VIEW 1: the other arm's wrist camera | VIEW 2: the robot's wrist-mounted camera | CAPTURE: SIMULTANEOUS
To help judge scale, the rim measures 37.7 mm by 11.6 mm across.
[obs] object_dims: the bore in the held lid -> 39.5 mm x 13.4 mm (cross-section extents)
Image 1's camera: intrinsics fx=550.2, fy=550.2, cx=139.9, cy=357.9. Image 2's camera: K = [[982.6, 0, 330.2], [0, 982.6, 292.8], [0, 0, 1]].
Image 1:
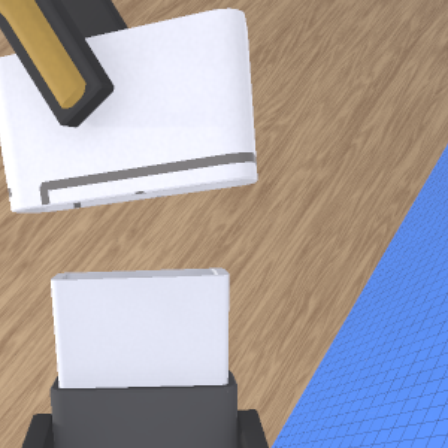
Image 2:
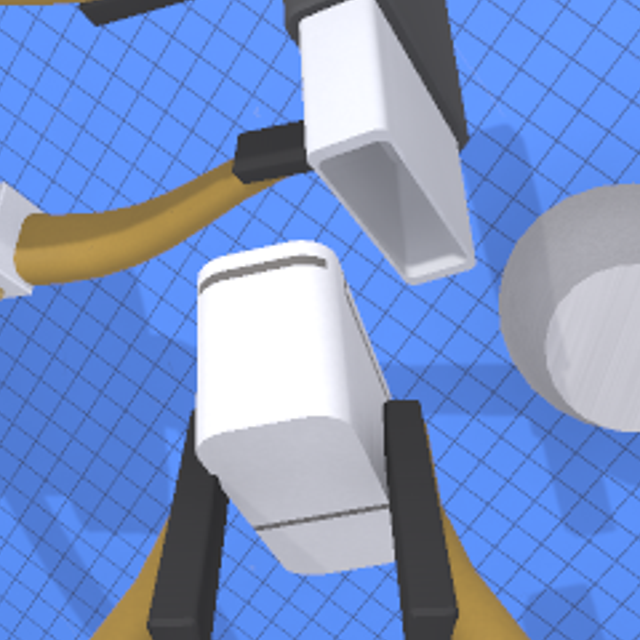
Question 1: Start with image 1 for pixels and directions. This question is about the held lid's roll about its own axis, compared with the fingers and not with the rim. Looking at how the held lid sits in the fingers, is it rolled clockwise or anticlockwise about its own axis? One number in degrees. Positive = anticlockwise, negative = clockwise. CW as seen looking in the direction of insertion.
+12
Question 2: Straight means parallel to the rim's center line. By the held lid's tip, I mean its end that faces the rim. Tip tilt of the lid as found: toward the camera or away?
As found, the tip is tilted 4° toward the camera.
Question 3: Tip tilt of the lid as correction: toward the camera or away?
As correction, the tip should be tilted 4° away from the camera.
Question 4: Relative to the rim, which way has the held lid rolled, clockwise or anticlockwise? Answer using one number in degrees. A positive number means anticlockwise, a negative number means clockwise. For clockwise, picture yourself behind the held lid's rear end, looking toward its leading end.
-12
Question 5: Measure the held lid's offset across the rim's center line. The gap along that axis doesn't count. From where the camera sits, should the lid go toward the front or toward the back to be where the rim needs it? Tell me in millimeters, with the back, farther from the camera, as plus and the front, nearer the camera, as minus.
+15.8 mm
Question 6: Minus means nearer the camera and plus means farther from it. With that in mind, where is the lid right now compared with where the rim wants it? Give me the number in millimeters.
-15.8 mm
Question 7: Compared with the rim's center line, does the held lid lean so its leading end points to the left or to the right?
Right
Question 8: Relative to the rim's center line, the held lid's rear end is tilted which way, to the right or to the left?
Left
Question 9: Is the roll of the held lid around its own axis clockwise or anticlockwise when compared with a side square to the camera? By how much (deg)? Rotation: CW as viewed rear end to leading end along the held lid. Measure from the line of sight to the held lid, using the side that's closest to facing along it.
Clockwise, 14 degrees
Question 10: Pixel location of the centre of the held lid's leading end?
x=133, y=197
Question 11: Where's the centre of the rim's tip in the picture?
x=139, y=273
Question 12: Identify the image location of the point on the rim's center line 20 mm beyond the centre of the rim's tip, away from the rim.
x=136, y=177
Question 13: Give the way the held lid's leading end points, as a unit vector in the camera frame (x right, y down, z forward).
[0.12, 0.97, 0.22]
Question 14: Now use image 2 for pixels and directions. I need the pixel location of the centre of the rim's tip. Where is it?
x=398, y=216
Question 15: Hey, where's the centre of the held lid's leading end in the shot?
x=303, y=343
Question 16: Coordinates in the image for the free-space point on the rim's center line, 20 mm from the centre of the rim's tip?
x=412, y=340
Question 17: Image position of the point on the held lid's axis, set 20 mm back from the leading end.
x=312, y=474
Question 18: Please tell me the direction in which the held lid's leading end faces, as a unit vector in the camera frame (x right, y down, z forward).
[-0.07, -0.80, 0.60]
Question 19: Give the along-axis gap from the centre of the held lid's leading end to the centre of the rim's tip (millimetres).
16.0 mm
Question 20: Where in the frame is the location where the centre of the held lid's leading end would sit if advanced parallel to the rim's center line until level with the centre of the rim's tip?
x=299, y=247
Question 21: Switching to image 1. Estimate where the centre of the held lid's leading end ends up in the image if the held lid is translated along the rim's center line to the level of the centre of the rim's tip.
x=137, y=285
